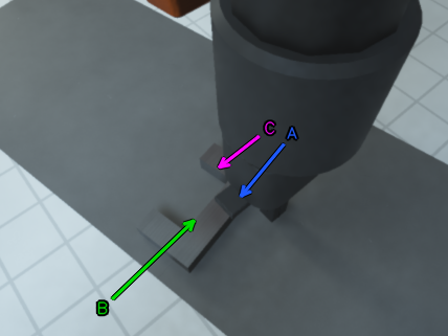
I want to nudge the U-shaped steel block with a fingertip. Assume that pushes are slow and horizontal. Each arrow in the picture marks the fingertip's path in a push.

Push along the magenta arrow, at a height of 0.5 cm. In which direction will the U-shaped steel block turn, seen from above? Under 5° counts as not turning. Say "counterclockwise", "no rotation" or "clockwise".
counterclockwise
